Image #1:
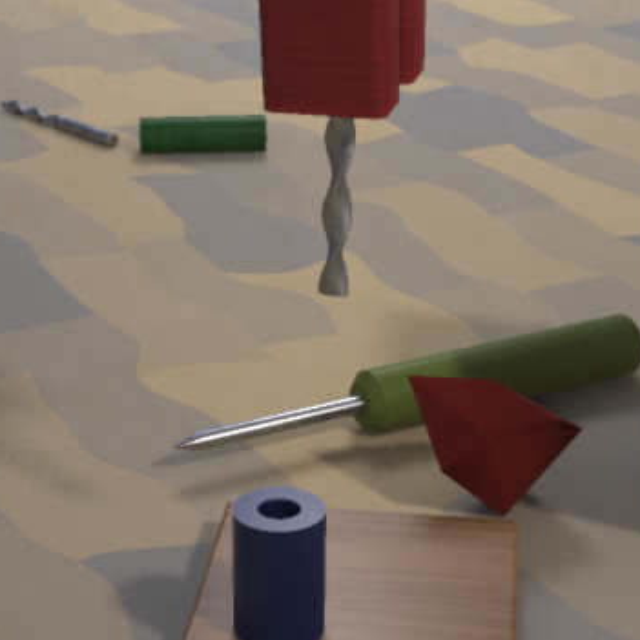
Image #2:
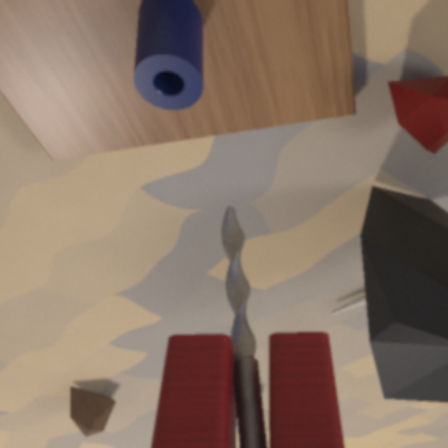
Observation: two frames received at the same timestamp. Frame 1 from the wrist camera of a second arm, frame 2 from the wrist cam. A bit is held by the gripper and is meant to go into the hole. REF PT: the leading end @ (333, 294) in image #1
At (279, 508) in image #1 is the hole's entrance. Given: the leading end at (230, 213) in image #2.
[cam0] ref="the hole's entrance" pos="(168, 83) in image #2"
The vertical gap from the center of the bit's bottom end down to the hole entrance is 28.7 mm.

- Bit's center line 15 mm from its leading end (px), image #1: (337, 189)
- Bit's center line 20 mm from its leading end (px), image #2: (240, 309)
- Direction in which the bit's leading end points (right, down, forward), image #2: [-0.15, -0.89, 0.42]
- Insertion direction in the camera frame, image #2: [-0.10, -0.89, 0.44]
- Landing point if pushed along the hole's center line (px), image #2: (227, 100)
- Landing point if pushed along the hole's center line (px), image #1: (330, 478)
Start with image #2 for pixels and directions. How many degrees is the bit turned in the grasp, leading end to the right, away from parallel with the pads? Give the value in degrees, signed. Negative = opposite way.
-6
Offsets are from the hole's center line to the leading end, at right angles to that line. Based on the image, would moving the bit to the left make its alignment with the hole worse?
No
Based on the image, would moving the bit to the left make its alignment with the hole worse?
No
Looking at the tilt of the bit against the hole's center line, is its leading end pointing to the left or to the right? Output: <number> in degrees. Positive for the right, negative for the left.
-3
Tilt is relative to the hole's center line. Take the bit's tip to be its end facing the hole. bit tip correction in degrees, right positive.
3
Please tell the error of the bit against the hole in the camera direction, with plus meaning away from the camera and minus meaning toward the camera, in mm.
+2.9 mm
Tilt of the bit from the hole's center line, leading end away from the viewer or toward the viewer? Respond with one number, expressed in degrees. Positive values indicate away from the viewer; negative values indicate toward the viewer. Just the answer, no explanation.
0
